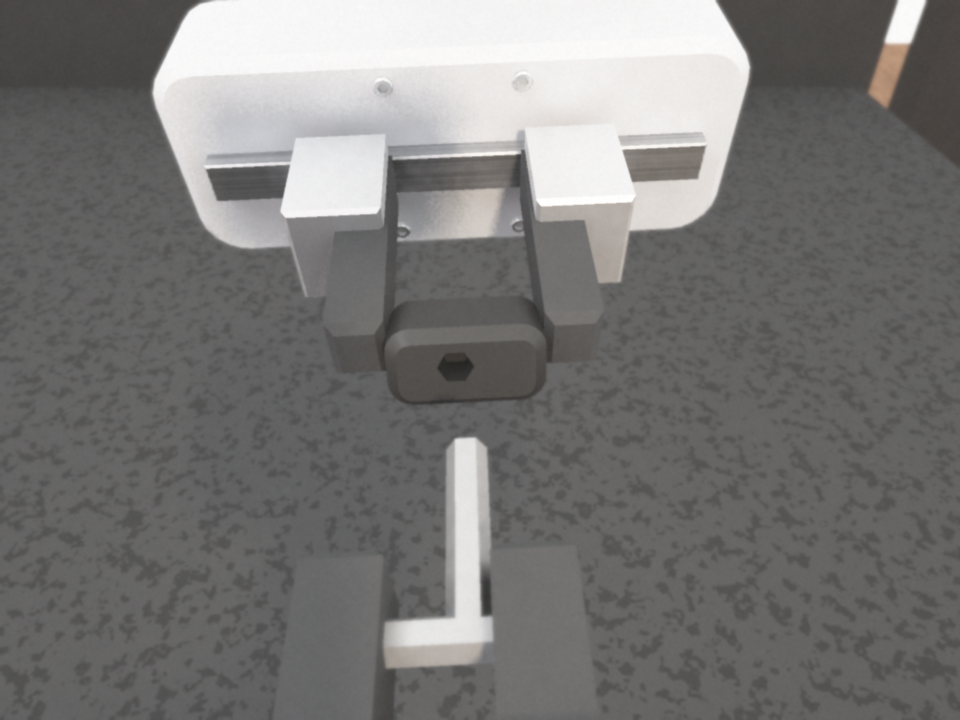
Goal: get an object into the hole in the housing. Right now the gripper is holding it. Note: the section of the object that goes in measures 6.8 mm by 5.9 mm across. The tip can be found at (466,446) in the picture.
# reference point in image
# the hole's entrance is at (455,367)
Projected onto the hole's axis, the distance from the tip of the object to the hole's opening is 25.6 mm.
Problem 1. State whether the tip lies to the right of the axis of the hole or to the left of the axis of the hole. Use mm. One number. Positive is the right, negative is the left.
1.7
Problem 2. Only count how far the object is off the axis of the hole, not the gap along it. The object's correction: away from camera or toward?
Toward the camera.
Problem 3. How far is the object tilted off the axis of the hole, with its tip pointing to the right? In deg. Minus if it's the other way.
1
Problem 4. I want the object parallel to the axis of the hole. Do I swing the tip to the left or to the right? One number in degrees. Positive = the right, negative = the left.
-1
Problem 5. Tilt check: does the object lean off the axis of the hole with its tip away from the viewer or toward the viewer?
toward
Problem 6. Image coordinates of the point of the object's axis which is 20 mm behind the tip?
(468,555)
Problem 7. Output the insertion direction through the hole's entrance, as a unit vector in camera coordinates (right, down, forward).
[-0.04, -0.49, 0.87]
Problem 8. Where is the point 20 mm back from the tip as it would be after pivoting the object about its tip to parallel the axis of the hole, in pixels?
(469,529)
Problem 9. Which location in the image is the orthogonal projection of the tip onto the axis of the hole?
(456,442)
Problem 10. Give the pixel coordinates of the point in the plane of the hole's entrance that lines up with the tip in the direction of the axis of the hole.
(464,370)
